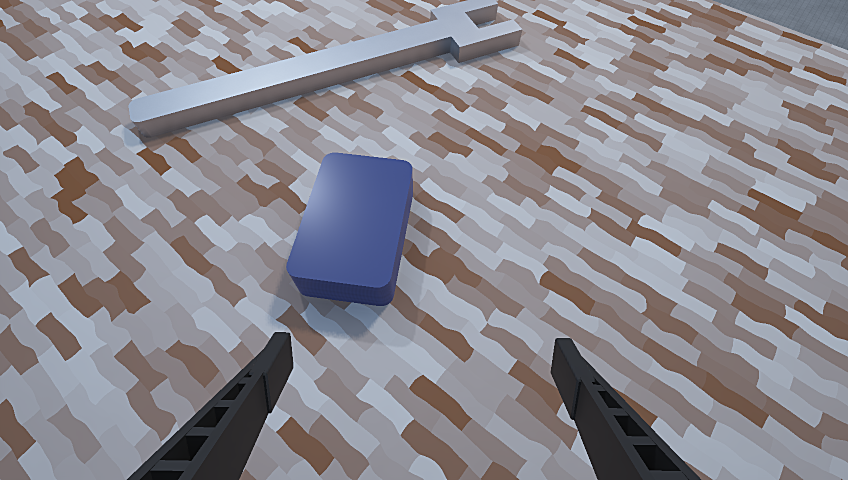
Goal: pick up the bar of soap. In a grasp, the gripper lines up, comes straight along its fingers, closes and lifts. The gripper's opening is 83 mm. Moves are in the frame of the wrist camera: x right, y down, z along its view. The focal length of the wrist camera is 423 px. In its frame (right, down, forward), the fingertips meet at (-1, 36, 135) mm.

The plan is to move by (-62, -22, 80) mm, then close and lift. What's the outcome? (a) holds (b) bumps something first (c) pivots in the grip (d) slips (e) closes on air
b

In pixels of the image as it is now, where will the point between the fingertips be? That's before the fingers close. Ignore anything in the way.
(301, 266)
